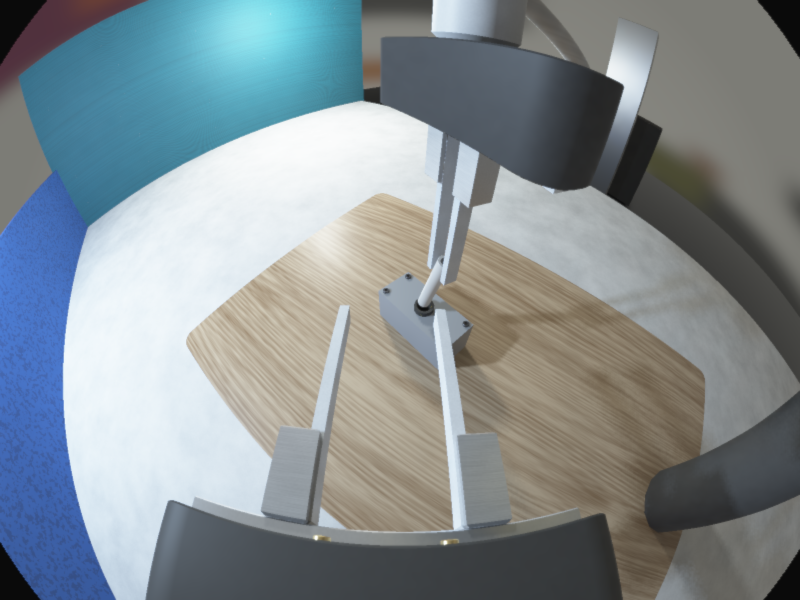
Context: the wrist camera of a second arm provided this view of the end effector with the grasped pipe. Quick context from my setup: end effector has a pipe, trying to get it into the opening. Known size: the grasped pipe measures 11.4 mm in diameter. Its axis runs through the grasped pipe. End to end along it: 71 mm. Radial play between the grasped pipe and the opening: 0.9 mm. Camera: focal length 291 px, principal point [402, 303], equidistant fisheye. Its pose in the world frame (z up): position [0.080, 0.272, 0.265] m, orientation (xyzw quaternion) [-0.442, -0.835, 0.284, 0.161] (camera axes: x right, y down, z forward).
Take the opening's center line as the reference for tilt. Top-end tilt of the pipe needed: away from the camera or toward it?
The top end needs tilting 13° away from the camera.
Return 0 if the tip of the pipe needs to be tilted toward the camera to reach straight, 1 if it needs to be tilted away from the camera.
0
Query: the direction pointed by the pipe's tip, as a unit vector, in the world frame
[-0.12, -0.25, -0.96]
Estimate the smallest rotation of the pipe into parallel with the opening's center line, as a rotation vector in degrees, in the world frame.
[14, -7, 0]
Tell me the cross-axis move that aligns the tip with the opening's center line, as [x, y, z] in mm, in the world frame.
[-0.7, 0.5, 0.0]
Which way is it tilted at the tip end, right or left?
left
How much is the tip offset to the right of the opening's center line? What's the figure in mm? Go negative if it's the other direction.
-1
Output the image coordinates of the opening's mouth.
[424, 305]
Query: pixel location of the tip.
[423, 301]
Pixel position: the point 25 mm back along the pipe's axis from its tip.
[430, 289]
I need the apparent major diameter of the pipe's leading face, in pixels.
12
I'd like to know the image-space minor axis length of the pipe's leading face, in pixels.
11
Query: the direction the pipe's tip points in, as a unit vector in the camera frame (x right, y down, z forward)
[-0.15, 0.40, 0.90]
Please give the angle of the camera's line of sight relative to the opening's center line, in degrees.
38
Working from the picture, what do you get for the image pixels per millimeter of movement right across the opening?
1.0
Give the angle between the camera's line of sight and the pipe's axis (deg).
28
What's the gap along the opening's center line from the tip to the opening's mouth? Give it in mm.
6 mm
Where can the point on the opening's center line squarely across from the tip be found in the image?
[424, 301]
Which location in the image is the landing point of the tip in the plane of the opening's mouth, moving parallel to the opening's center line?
[423, 305]
